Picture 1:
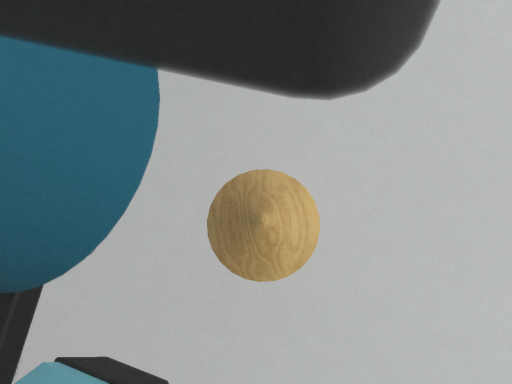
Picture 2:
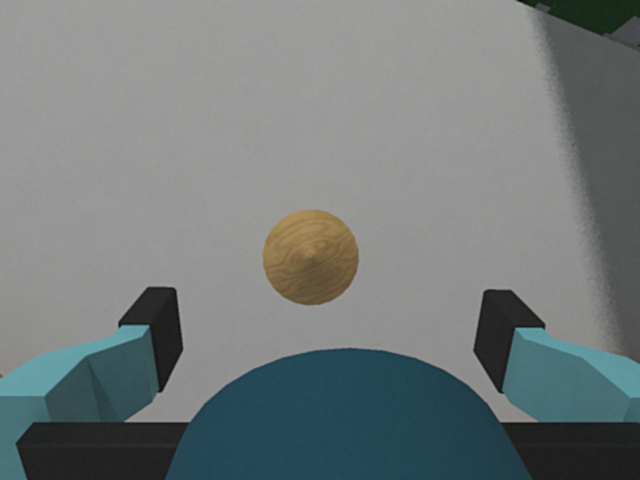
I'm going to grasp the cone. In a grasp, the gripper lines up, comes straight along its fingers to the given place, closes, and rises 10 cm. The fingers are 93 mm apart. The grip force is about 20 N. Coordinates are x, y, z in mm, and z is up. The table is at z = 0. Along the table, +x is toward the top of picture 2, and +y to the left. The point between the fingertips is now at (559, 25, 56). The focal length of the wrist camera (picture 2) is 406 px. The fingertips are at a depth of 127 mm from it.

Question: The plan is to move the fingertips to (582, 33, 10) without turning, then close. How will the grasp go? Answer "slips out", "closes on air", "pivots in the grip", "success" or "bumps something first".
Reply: slips out

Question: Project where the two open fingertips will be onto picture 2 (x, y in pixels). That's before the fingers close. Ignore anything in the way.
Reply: (195, 253) and (412, 255)

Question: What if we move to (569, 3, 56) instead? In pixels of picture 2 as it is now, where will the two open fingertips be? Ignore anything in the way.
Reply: (250, 289) and (543, 291)

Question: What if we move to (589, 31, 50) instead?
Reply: (169, 227) and (448, 230)

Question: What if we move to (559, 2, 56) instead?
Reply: (252, 319) and (547, 321)

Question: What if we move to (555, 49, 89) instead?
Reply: (23, 357) and (429, 358)

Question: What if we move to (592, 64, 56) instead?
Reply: (58, 214) and (352, 217)
